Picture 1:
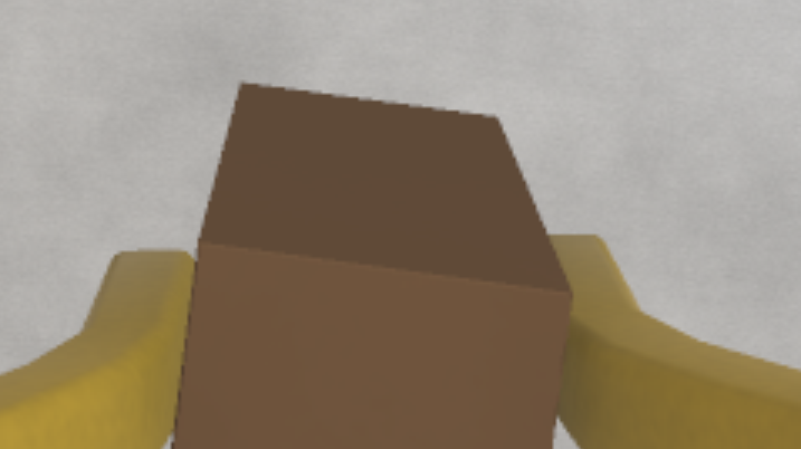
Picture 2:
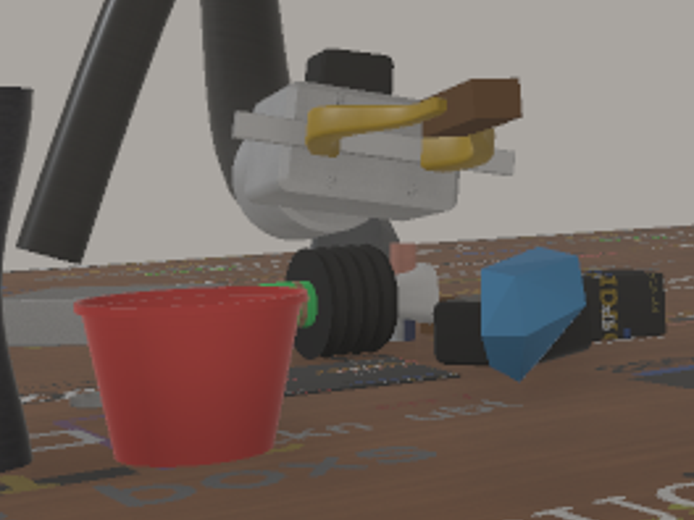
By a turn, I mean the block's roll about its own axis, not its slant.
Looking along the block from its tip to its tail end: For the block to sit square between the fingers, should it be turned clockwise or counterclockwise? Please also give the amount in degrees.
9.9 deg clockwise
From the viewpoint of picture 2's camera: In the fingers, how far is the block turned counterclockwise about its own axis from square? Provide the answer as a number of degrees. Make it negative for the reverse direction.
+9.9
